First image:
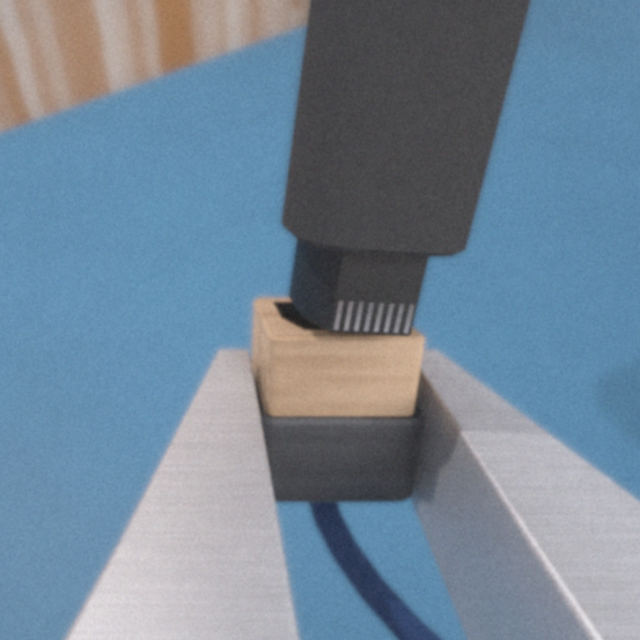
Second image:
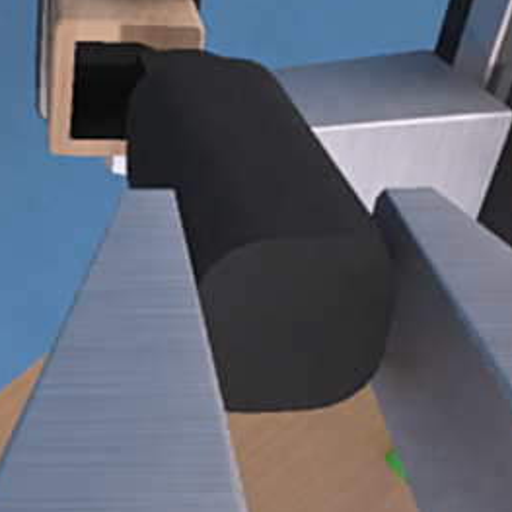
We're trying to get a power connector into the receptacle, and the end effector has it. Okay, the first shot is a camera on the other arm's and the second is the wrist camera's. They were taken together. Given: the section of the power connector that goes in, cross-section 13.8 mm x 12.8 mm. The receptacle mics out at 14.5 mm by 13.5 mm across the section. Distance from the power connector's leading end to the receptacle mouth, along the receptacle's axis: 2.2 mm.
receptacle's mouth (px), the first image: [330, 315]
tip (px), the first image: [352, 316]
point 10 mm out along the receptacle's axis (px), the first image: [337, 245]
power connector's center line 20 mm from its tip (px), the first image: [383, 152]
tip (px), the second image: [184, 98]
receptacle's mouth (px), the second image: [123, 92]
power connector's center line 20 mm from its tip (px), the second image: [220, 176]
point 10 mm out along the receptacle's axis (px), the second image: [131, 132]
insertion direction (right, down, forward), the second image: [-0.02, -0.54, 0.84]
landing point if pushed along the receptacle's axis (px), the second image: [182, 90]
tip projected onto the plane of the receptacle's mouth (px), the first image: [350, 332]

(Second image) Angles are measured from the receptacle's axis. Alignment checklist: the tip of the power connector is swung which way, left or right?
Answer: left

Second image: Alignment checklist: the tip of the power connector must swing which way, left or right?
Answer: right

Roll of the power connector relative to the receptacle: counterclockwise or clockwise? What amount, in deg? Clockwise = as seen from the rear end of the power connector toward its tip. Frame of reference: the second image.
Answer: 2 deg counterclockwise

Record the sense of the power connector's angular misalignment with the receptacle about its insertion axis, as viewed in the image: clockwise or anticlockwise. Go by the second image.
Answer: anticlockwise

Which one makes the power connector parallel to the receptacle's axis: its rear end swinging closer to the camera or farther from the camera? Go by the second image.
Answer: farther

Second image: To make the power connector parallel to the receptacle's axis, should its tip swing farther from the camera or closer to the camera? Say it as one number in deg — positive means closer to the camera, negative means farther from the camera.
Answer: 3

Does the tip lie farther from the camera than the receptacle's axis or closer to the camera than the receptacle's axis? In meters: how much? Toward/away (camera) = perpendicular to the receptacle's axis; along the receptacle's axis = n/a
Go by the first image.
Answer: 0.0071 m closer

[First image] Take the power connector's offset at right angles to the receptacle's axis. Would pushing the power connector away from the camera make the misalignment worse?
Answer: No
